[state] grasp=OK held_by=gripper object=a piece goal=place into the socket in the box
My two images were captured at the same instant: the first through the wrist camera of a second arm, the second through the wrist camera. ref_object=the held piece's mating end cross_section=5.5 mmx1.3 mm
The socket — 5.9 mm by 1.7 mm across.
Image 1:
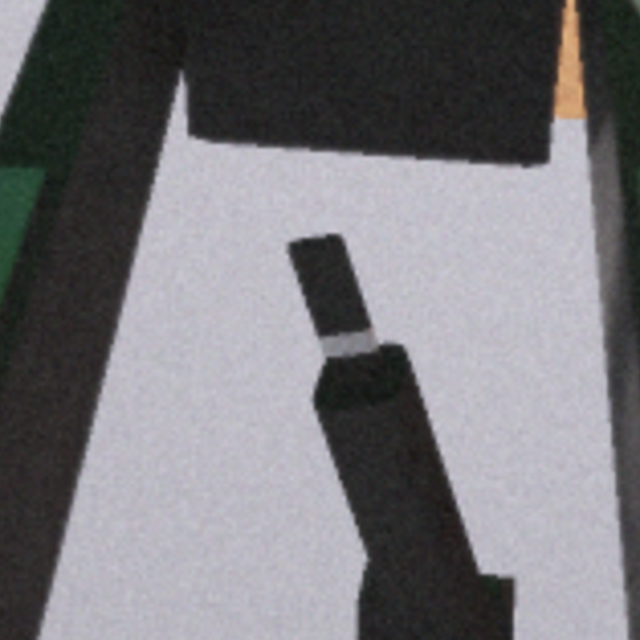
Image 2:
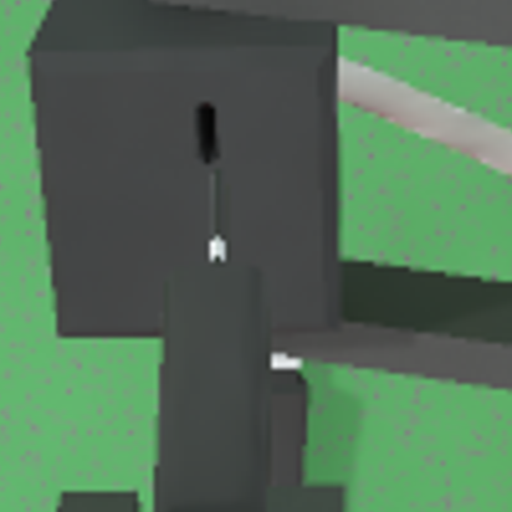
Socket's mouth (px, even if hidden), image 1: (314,79)
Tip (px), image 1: (313,240)
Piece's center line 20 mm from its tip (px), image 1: (372,413)
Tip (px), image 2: (220,193)
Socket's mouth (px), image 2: (207,134)
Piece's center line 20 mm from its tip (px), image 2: (217,341)
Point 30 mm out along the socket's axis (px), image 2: (184,255)
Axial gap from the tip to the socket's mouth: 15.8 mm
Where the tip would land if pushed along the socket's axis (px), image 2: (229,134)
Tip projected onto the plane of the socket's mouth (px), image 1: (309,92)
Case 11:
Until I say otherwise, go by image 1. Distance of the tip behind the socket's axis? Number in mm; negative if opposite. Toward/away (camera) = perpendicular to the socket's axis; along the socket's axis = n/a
-2.1
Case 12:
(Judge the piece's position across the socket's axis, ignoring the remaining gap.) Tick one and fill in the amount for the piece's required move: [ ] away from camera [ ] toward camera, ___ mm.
Away from camera, 2.1 mm
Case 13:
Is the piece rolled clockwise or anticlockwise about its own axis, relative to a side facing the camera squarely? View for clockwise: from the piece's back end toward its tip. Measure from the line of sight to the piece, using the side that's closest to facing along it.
Anticlockwise
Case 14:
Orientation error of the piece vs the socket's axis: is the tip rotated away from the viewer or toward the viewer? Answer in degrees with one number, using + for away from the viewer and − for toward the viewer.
5.1
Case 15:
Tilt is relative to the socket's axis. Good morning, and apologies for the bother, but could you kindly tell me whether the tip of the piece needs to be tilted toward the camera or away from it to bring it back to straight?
Toward
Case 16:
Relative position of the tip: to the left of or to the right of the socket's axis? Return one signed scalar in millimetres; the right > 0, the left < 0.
-0.4
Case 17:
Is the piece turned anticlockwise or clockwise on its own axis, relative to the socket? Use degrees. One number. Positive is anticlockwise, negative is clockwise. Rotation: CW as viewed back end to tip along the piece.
0.0
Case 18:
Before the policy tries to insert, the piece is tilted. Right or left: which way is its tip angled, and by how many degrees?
Left, 15.0 degrees
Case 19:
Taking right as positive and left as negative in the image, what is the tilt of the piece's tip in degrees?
-15.0°
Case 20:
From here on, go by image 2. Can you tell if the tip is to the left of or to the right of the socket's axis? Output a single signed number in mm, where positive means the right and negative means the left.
2.1
